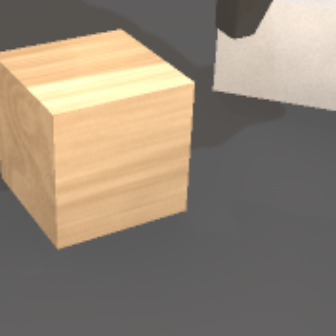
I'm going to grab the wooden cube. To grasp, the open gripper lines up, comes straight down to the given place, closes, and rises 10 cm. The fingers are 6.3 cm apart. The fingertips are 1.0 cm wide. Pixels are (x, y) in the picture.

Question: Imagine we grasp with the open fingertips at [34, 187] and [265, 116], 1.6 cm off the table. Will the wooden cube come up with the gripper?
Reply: Yes.
